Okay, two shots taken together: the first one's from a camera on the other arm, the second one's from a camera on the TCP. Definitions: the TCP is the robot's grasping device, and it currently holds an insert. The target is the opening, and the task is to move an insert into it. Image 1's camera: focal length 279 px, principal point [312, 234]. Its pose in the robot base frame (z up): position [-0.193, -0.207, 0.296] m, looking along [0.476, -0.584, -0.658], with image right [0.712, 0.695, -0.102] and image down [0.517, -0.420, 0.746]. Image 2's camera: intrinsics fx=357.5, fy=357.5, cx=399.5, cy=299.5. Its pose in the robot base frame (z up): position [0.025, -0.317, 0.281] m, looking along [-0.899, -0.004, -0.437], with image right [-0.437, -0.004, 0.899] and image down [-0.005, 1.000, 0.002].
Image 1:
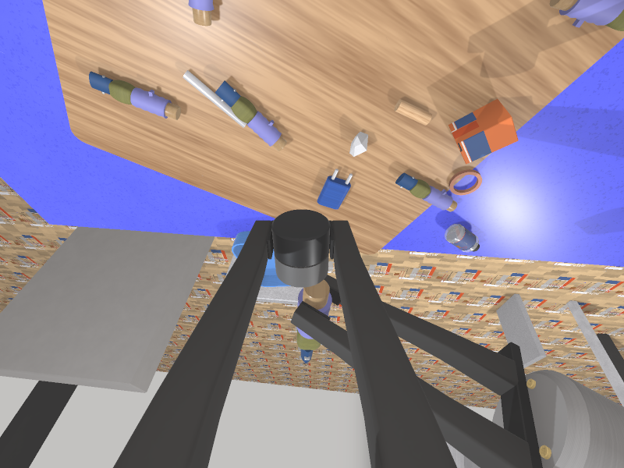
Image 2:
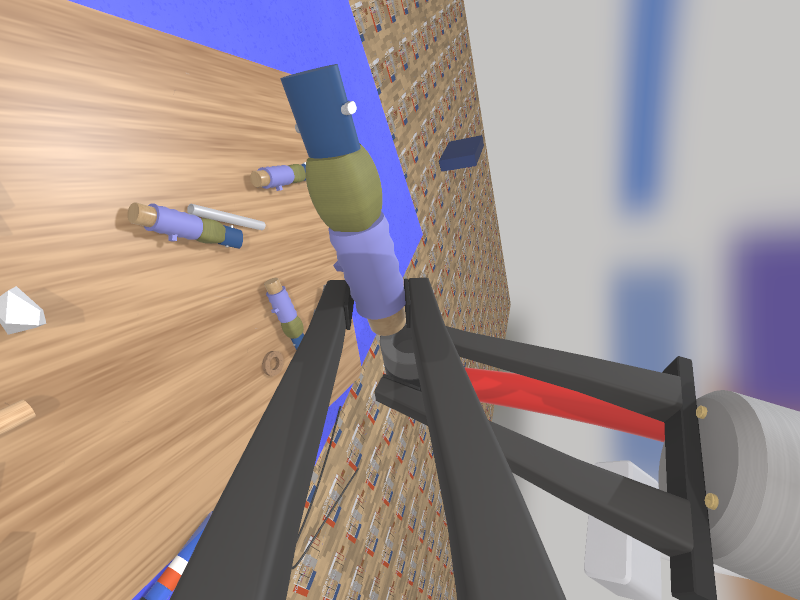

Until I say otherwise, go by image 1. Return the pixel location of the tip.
[316, 287]
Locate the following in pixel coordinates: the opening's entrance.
[302, 269]
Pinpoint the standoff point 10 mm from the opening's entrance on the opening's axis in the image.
[302, 283]
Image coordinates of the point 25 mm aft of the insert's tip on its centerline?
[313, 310]
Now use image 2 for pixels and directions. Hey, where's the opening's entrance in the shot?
[409, 338]
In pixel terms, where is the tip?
[388, 323]
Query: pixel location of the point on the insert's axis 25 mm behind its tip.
[372, 272]
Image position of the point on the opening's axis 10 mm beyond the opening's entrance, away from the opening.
[407, 324]
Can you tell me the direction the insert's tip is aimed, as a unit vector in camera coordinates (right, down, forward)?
[0.21, 0.77, 0.61]
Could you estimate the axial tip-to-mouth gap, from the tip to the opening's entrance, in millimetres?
18
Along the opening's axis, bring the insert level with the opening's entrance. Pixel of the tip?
[392, 348]
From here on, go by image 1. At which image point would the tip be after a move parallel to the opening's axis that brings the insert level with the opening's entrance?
[317, 263]
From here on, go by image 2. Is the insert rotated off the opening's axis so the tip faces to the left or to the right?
Right
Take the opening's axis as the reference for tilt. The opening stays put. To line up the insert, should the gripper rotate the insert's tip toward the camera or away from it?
Rotate the tip 9° away from the camera.
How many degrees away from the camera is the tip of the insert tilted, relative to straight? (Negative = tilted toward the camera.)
-9°
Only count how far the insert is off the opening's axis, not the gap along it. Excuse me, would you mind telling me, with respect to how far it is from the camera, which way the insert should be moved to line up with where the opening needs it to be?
Farther from the camera
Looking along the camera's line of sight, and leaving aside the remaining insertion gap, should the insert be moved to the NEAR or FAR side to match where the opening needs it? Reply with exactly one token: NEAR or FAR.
FAR
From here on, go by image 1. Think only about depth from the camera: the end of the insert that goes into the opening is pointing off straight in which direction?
Toward the camera
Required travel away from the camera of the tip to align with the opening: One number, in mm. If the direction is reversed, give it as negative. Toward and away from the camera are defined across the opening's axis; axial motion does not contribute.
-4
